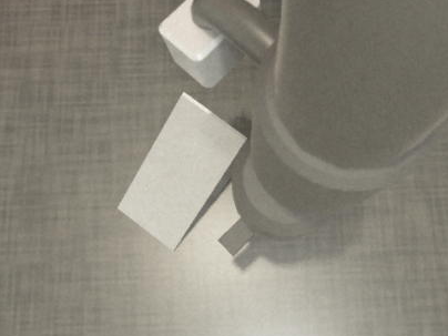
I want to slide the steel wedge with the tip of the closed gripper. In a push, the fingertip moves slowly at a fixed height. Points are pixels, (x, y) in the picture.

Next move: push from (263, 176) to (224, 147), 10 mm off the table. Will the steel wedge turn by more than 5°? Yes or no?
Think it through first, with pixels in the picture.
In the picture, it goes mostly left.
The center of mass is at (191, 163).
The push's line passes above the center of mass.
Pushing left, above the center of mass, turns it counterclockwise.
Answer: Yes
